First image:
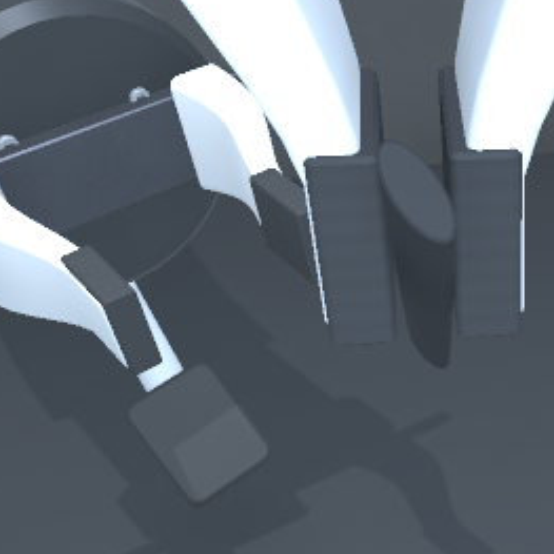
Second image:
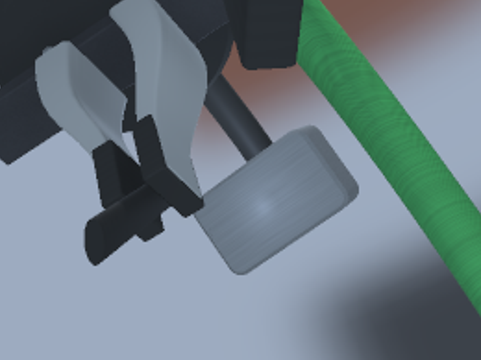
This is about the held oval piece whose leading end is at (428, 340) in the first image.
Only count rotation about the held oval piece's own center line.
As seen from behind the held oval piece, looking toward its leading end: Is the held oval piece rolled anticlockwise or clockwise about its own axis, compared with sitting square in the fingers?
Anticlockwise

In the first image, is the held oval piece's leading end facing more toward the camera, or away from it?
Away

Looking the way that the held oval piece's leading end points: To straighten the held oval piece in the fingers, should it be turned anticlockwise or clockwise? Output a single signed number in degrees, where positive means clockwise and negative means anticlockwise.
+29

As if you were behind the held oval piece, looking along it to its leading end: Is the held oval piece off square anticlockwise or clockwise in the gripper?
Anticlockwise
